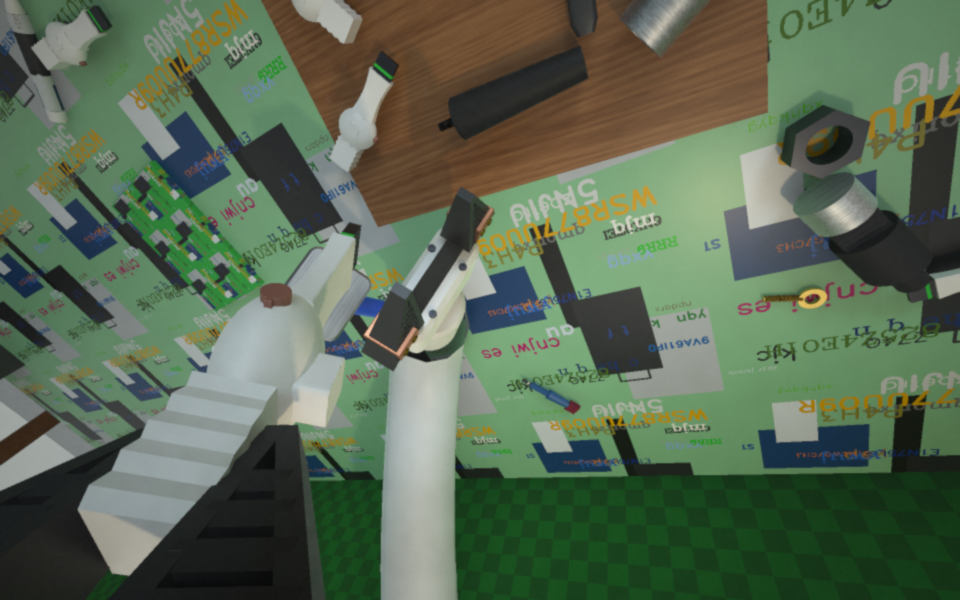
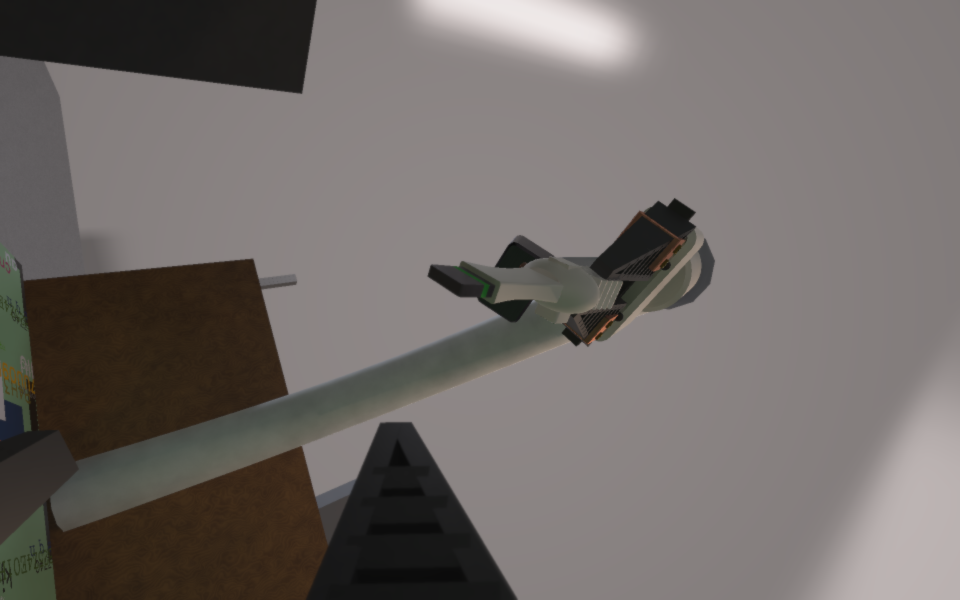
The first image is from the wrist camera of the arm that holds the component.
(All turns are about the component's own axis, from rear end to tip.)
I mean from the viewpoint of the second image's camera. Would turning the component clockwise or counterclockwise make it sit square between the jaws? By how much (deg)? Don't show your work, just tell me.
Clockwise, 17°
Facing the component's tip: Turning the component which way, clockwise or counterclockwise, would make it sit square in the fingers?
Clockwise
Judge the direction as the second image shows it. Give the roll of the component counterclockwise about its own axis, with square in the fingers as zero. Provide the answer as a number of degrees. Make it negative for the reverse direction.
17
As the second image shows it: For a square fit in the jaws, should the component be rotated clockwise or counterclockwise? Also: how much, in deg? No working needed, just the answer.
Clockwise, 17°
